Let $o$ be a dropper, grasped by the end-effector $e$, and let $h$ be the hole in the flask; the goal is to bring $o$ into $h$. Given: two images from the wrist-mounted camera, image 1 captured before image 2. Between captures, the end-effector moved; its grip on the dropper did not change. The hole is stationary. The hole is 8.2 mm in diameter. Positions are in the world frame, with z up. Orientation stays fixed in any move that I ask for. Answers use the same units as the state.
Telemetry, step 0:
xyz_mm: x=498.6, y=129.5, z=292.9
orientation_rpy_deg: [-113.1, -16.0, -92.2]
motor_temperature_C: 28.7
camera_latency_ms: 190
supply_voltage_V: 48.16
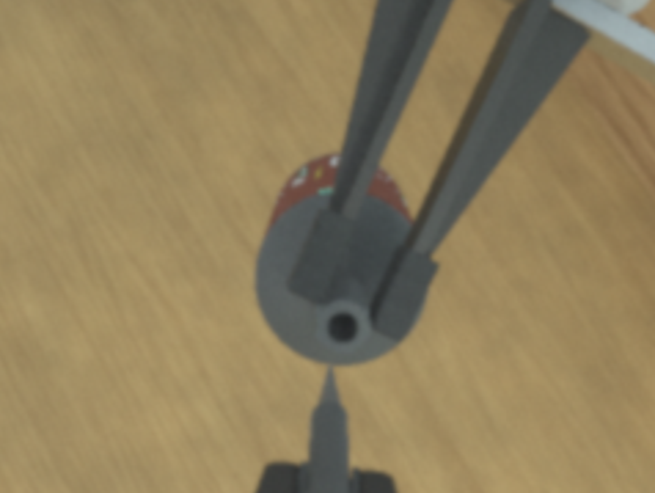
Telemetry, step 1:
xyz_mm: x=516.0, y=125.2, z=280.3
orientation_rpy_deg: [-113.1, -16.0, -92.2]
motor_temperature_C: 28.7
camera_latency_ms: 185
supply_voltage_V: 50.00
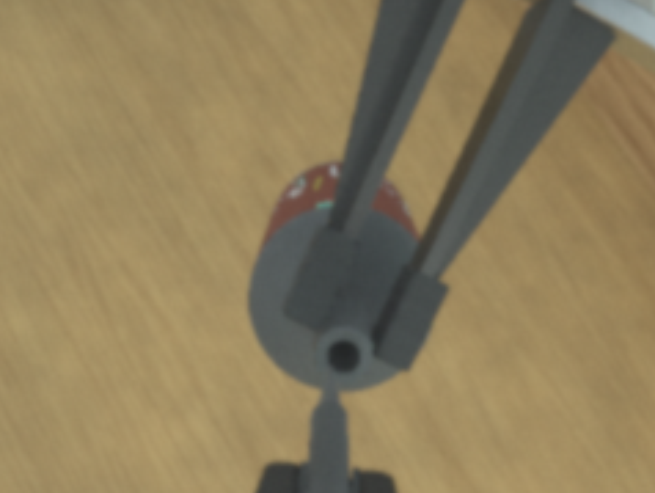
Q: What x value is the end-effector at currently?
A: 516.0

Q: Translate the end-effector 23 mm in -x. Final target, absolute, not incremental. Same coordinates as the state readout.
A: x=493.0, y=125.2, z=280.3
